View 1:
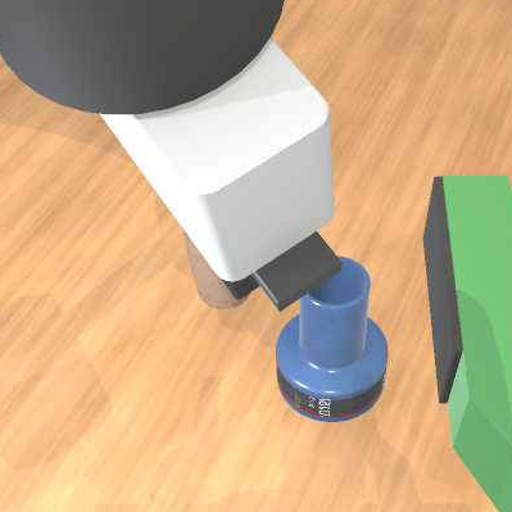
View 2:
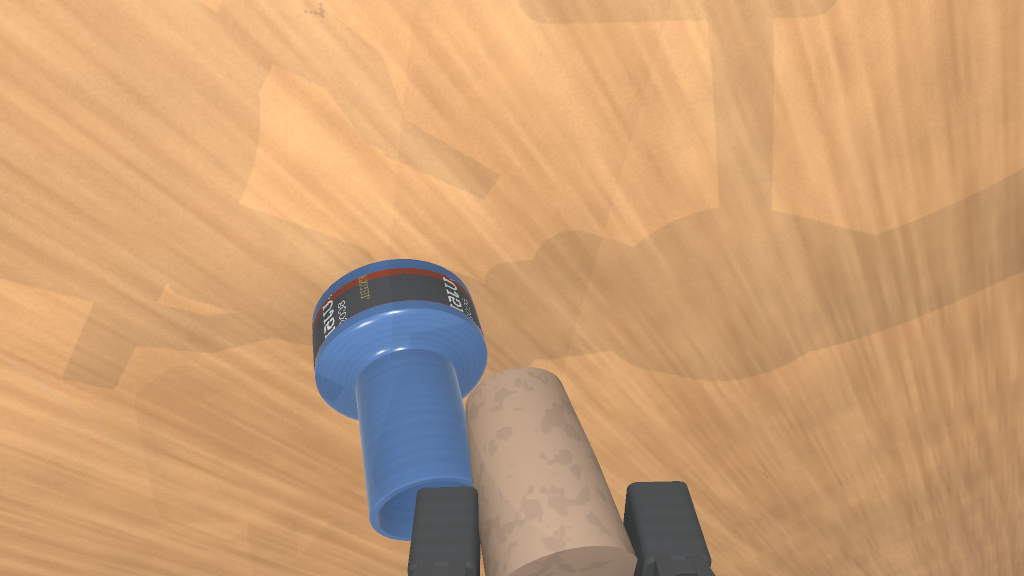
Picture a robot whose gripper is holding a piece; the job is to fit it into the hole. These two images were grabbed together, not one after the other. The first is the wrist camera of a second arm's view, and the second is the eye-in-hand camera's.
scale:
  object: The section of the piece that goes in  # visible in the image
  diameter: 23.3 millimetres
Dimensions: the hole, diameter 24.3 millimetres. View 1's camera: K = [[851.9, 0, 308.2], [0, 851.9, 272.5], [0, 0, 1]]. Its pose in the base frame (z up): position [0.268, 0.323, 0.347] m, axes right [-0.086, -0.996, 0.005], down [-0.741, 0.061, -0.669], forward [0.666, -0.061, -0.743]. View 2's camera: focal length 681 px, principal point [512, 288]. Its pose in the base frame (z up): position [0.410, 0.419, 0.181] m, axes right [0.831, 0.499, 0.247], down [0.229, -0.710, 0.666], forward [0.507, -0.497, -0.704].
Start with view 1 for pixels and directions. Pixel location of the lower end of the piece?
[224, 288]
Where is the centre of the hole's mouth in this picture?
[334, 280]
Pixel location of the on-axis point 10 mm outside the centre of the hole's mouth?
[335, 263]
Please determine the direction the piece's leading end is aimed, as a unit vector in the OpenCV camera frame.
[-0.01, 0.63, 0.77]
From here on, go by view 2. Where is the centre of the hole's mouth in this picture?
[429, 510]
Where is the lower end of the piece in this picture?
[515, 401]
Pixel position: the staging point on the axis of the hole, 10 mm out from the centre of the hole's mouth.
[436, 550]
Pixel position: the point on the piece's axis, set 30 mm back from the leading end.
[552, 539]
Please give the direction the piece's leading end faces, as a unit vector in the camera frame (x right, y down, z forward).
[-0.21, -0.66, 0.73]
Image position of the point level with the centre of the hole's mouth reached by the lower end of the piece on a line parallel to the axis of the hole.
[512, 394]
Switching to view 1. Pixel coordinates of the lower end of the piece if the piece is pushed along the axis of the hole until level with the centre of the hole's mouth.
[224, 291]
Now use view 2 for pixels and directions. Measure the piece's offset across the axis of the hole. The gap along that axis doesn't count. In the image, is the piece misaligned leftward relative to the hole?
No
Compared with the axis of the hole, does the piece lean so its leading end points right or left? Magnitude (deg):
Right, 2°
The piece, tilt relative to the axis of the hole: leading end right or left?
Right
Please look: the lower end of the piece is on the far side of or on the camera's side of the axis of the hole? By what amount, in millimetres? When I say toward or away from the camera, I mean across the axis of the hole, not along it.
Camera's side, 36.0 mm
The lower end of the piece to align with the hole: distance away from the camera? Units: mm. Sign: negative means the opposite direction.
36.0
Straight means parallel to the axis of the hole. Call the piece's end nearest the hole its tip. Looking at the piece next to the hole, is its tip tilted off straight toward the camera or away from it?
Its tip is tilted off away from the camera.
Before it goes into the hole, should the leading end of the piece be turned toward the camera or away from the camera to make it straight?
toward
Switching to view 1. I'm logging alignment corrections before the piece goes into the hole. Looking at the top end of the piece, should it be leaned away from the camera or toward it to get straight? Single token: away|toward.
away
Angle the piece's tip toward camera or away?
toward
